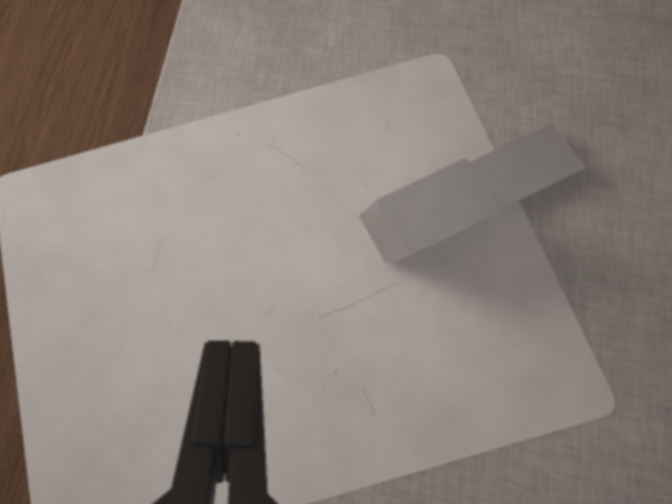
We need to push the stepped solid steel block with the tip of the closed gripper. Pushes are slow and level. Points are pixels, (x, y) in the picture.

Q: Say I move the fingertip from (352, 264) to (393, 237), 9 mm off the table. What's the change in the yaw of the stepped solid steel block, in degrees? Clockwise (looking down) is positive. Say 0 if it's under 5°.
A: 0
